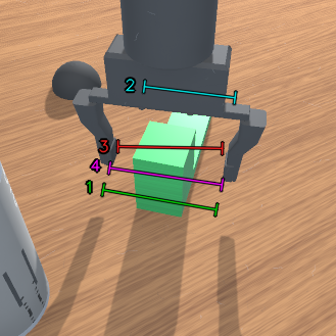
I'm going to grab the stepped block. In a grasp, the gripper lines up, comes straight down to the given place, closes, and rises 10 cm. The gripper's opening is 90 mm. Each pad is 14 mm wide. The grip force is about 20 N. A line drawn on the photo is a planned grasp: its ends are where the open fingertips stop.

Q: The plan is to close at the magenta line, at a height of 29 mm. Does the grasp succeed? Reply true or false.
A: true
